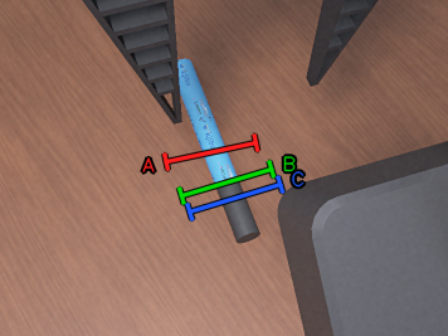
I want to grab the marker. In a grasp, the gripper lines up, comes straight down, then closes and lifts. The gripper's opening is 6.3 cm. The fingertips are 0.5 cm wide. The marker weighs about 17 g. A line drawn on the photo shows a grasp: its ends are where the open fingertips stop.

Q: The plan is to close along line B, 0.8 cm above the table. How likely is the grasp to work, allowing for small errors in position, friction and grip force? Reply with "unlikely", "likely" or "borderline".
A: likely
